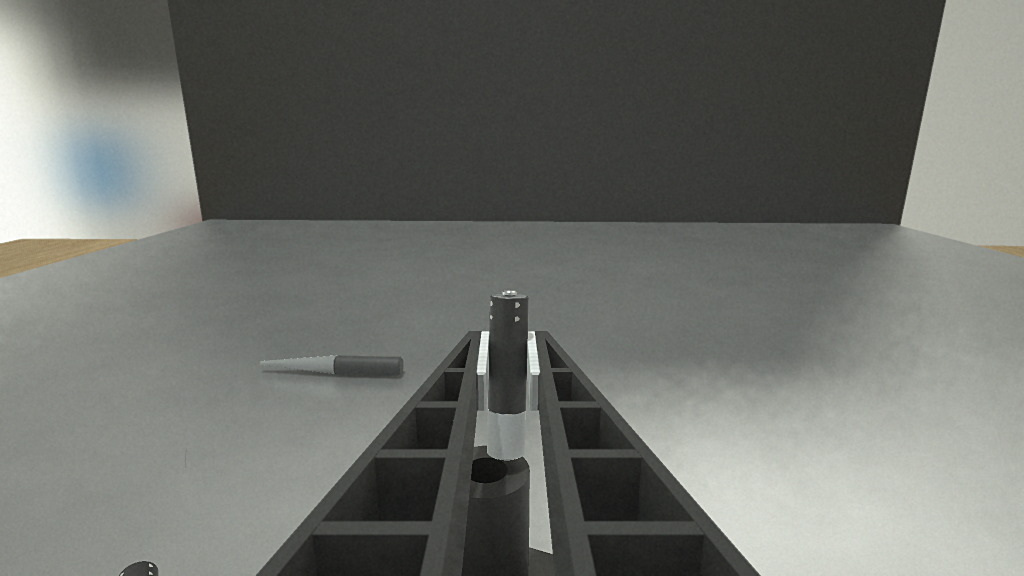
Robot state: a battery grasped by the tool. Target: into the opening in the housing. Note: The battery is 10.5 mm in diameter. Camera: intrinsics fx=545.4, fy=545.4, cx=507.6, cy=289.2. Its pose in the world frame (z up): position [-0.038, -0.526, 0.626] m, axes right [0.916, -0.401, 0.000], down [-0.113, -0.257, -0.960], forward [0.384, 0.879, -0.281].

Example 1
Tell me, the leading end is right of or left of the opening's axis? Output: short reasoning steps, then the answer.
Leading end at (505, 453), opening at (486, 469)
Gap along the axis ≈ 3.2 mm
Pushed straight in, it lands at (505, 463)
Its miss has a component of 19.9 px right
Scale that way ≈ 3.62 px/mm
Offset = 19.9 / 3.62 = 5.5 mm
Answer: Right
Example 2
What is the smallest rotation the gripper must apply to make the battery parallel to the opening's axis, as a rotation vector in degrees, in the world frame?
[10, -6, 0]
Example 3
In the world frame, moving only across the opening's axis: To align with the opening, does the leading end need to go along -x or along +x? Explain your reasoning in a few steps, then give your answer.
Move right ≈ -5.5 mm, along [0.93, -0.38, 0.00]
Move farther from the camera ≈ -2.7 mm, along [0.38, 0.93, 0.00]
x: -5.5 × 0.93 + -2.7 × 0.38 = -6.1 mm
Answer: -x
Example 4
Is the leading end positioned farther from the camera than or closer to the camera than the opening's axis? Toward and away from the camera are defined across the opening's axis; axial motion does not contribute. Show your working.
Leading end at (505, 453), opening at (486, 469)
Gap along the axis ≈ 3.2 mm
Pushed straight in, it lands at (505, 463)
Its miss has a component of 5.8 px farther from the camera
Scale that way ≈ 2.15 px/mm
Offset = 5.8 / 2.15 = 2.7 mm
Answer: Farther
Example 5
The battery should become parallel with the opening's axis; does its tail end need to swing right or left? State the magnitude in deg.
2° left
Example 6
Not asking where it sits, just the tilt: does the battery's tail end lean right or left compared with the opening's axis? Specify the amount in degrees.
2° right
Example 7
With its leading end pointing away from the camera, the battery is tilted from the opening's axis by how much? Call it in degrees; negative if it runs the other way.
-12
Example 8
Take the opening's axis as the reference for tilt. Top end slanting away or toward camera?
away
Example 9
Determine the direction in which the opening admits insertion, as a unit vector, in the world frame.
[0.00, 0.00, -1.00]
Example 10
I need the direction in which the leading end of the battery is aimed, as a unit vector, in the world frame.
[-0.10, -0.18, -0.98]
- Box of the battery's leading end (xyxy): [487, 446, 524, 460]
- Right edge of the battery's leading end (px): (524, 453)
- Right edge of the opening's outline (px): (507, 469)
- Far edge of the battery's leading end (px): (505, 446)
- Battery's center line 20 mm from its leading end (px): (507, 382)
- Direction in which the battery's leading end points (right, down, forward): [-0.02, 1.00, 0.08]
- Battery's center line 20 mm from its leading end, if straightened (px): (505, 388)
